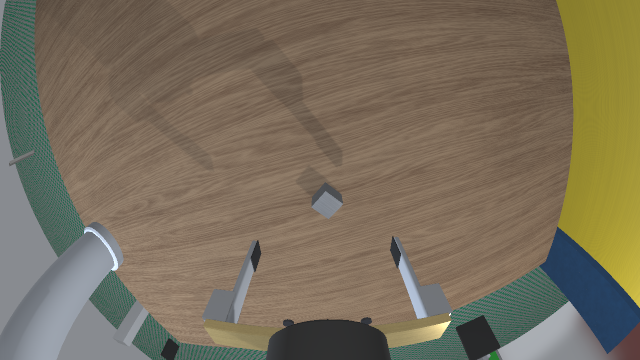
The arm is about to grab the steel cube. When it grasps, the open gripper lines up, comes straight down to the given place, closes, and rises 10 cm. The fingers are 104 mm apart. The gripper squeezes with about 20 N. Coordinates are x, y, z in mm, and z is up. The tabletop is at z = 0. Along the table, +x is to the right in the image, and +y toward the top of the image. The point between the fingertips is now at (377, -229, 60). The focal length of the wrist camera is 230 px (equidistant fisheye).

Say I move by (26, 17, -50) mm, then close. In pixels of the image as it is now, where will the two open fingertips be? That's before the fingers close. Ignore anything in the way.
(297, 199) and (405, 195)

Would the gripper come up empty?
No

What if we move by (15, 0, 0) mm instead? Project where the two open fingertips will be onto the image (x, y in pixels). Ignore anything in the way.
(277, 247) and (408, 242)

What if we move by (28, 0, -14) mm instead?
(296, 237) and (417, 231)
